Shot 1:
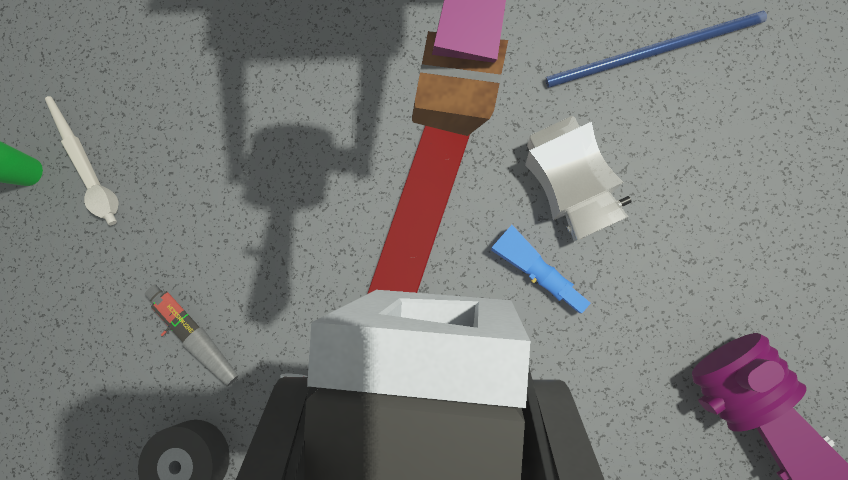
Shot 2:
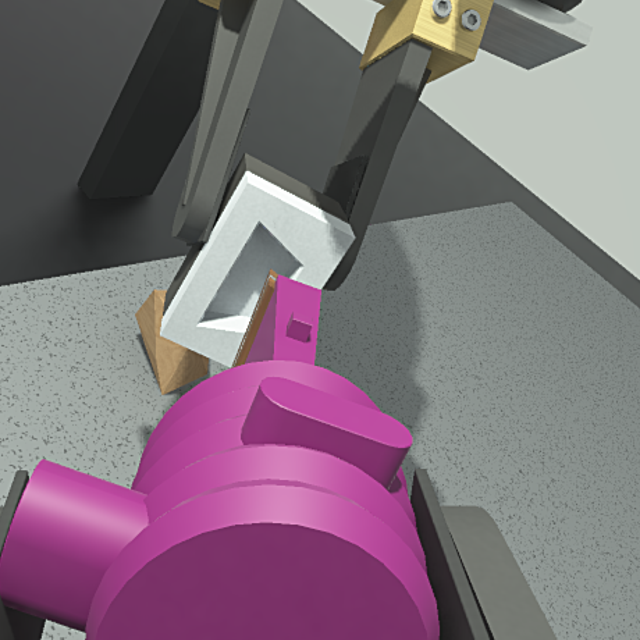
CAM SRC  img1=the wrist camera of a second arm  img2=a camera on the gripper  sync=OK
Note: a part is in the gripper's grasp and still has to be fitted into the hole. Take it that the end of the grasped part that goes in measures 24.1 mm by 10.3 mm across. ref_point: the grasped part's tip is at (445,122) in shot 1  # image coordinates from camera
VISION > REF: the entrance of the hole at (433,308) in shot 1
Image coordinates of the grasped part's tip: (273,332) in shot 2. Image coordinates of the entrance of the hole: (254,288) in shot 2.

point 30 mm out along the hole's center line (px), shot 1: (446,123)
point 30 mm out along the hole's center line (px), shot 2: (260,357)
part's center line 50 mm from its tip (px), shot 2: (265,483)
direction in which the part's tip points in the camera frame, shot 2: [0.09, -0.36, 0.93]
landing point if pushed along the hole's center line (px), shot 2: (265,268)
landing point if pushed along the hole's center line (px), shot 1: (432,313)
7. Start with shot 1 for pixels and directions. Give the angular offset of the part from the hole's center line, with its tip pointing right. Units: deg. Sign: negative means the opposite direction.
-7
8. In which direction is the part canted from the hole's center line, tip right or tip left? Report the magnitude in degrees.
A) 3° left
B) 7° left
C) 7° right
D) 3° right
B
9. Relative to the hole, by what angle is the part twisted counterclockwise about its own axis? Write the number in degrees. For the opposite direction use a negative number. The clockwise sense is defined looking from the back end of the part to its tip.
9
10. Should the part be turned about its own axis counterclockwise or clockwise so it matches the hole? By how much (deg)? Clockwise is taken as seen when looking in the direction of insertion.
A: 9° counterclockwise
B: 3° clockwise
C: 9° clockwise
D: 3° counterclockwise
C
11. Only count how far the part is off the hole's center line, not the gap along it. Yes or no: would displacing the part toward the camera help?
No
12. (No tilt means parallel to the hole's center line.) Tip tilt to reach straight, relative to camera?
4° toward the camera.
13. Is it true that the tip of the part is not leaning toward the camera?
Yes
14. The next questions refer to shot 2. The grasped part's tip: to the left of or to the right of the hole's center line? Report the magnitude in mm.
right, 3 mm
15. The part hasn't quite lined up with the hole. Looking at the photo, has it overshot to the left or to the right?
It has overshot to the right.
